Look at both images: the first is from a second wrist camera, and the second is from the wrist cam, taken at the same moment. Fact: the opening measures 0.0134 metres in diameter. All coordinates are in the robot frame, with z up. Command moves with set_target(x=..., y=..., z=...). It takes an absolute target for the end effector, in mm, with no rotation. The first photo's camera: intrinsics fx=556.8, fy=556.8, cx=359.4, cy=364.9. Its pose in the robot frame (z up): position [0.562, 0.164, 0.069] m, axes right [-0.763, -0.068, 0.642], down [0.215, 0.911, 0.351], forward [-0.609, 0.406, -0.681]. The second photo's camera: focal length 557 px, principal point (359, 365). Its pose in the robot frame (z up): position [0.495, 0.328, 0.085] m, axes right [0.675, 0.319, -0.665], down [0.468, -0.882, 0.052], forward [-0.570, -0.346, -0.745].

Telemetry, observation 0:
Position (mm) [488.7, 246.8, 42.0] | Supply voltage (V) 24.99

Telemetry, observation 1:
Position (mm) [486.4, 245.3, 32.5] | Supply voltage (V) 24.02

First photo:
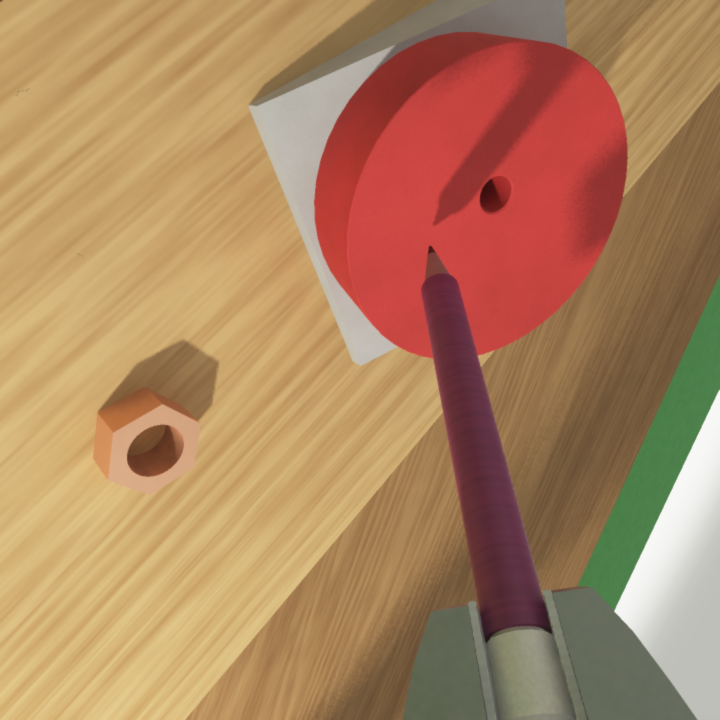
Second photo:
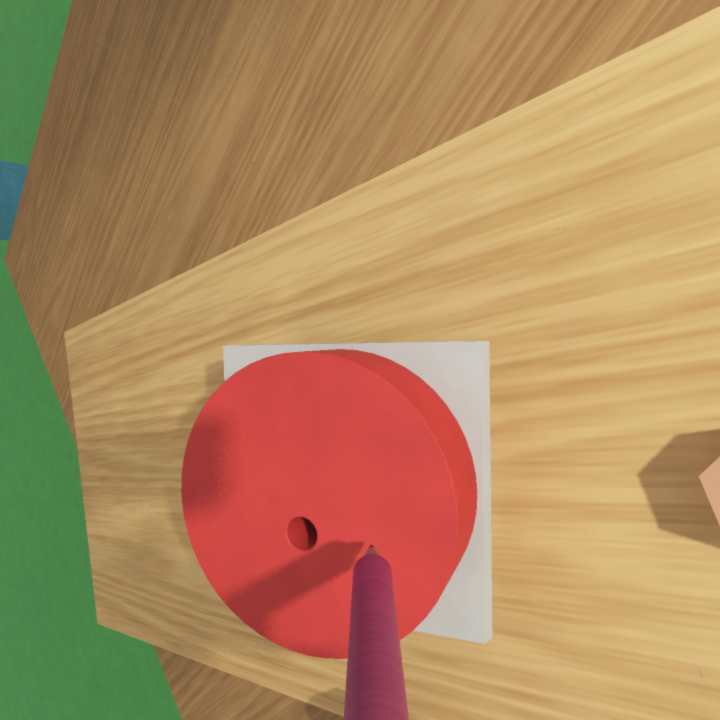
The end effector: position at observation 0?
[488.7, 246.8, 42.0]
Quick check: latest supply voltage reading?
24.02 V
